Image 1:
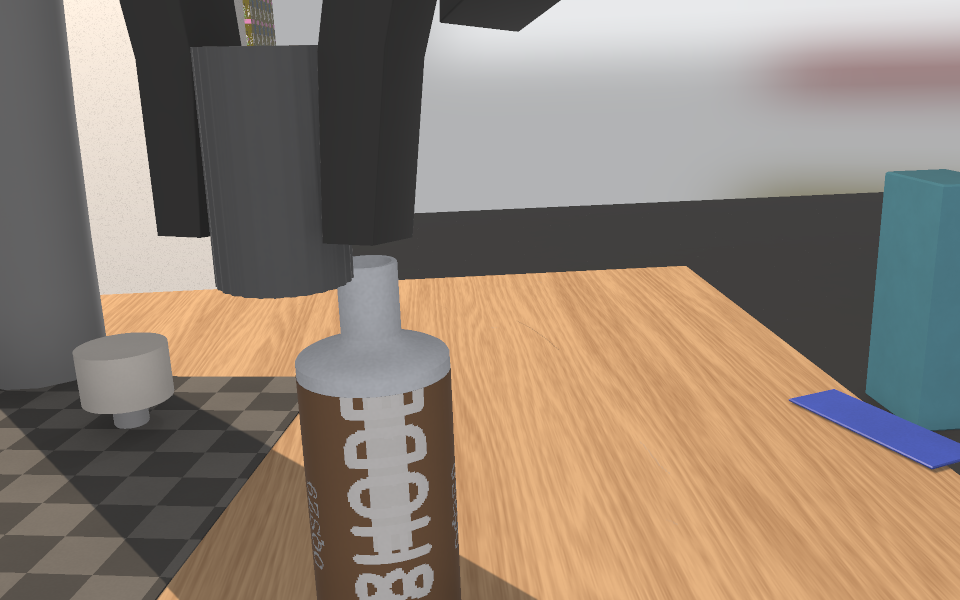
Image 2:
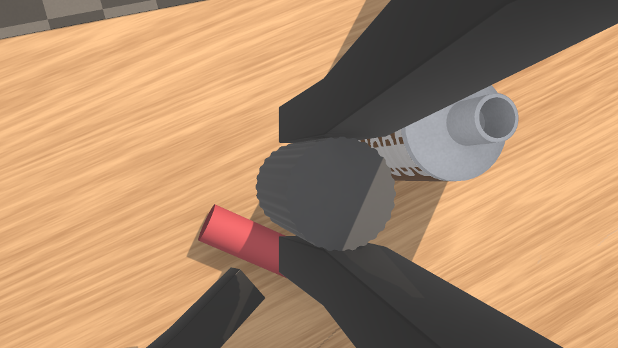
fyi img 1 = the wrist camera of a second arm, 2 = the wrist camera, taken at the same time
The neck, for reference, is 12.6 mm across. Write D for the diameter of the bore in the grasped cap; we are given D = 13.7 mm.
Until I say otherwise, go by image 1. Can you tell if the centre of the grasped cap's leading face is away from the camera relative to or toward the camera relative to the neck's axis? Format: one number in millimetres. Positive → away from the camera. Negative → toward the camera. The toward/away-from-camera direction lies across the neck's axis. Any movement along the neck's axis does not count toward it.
-55.6
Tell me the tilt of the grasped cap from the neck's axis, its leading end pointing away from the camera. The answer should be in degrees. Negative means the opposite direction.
1
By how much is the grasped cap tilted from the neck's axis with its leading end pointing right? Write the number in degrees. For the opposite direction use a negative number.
-1
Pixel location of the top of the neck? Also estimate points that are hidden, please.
(366, 261)
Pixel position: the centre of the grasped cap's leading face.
(285, 279)
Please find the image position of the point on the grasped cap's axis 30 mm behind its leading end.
(267, 55)
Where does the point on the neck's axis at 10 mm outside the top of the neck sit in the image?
(362, 213)
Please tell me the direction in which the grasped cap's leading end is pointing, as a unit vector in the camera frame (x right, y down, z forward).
[0.02, 0.96, 0.29]
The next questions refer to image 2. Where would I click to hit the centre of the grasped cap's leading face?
(298, 186)
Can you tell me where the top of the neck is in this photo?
(497, 117)
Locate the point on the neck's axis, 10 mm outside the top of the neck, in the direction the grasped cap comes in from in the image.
(520, 113)
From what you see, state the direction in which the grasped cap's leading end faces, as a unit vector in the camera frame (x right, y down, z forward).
[-0.24, -0.03, 0.97]
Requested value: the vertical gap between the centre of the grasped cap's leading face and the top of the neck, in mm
10.7 mm
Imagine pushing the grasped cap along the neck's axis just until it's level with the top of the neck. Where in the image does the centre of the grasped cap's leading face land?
(288, 186)
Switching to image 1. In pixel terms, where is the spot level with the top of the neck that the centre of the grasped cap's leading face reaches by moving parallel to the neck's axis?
(292, 352)
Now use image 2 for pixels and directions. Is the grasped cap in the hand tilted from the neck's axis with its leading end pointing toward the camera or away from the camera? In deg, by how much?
Away, 1°
